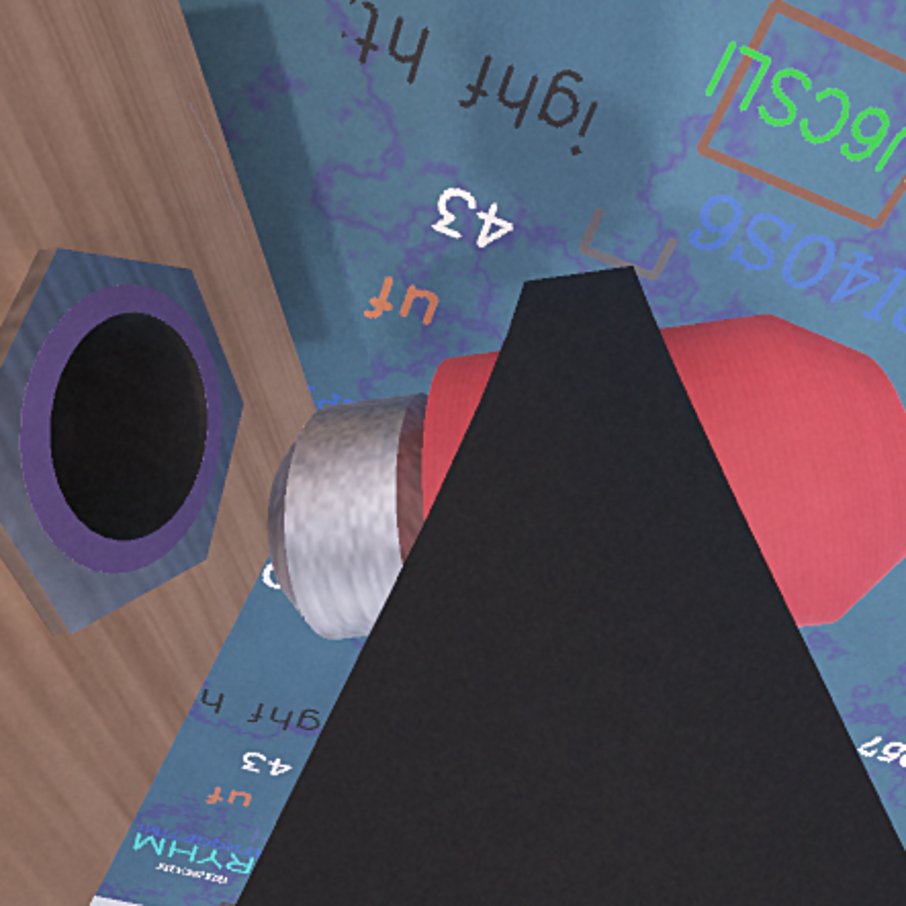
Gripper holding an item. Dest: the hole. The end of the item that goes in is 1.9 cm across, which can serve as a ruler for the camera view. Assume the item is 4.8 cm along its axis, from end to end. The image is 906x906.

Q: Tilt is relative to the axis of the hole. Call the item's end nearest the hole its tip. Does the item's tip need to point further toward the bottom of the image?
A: No

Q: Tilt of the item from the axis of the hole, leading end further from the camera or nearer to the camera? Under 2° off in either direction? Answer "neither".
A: neither

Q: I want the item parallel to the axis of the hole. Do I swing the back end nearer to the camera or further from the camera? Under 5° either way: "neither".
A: neither

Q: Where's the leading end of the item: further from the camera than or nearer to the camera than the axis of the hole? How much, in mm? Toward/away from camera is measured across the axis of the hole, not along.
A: Further, 3.0 mm
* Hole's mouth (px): [141, 422]
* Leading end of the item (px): [307, 519]
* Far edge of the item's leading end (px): [339, 511]
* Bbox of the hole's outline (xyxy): [49, 312, 207, 540]
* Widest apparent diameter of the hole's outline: 228 px
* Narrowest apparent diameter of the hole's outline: 157 px
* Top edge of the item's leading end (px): [304, 442]
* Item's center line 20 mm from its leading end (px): [535, 491]
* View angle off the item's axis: 64°
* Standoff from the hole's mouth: 13.4 mm
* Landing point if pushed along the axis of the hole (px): [158, 531]
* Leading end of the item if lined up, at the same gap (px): [291, 409]
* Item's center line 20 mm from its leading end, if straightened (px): [537, 501]
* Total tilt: 3°
